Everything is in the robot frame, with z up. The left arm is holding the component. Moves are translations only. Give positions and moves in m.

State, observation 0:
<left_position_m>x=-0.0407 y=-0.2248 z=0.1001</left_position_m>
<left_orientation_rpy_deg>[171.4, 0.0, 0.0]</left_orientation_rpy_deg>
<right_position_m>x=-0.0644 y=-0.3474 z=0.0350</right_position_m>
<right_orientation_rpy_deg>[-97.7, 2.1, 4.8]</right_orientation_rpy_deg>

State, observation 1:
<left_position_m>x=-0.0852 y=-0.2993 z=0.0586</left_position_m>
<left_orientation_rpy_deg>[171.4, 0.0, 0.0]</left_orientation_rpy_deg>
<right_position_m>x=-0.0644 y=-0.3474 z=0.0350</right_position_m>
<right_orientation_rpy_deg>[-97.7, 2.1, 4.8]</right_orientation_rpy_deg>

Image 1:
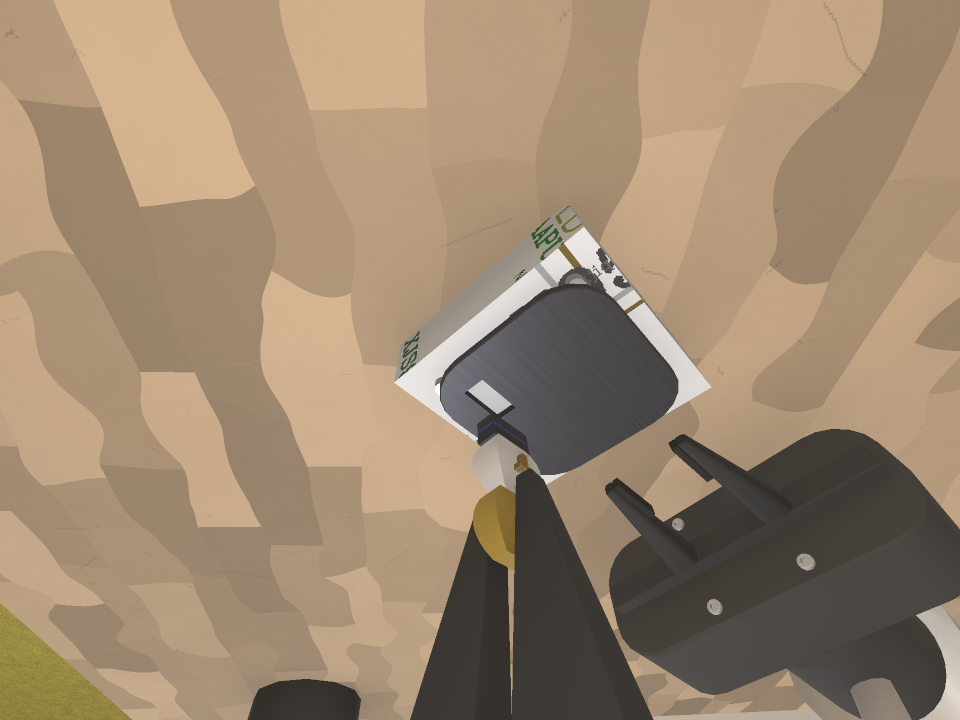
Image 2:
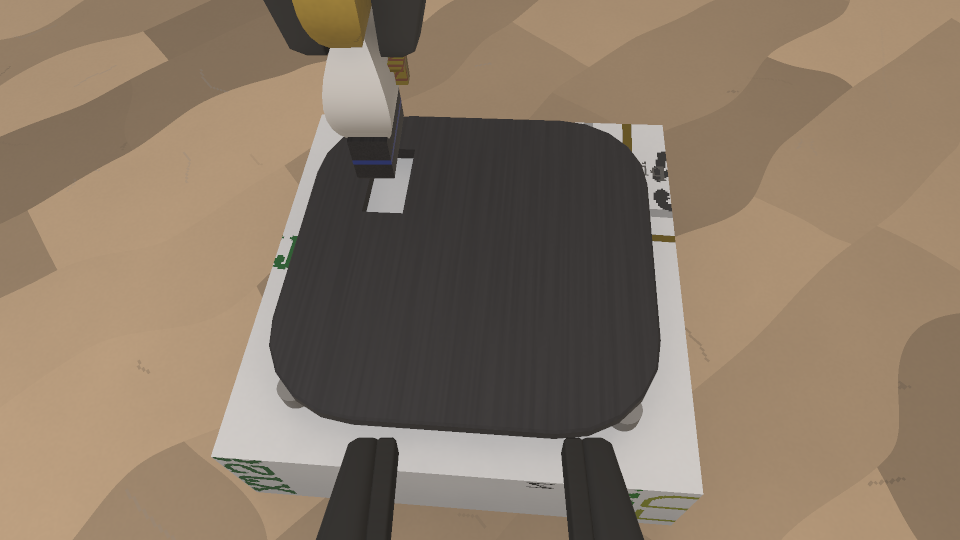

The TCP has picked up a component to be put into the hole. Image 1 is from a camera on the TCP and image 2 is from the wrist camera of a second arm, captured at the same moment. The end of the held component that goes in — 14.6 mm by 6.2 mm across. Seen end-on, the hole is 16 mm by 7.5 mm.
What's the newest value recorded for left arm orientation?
[171.4, 0.0, 0.0]
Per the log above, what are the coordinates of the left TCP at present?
x=-0.0852 y=-0.2993 z=0.0586
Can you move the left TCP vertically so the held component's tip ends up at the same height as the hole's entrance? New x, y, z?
x=-0.0852 y=-0.2993 z=0.0474
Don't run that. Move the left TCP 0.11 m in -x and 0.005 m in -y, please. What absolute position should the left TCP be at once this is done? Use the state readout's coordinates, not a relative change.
x=-0.1952 y=-0.3043 z=0.0586
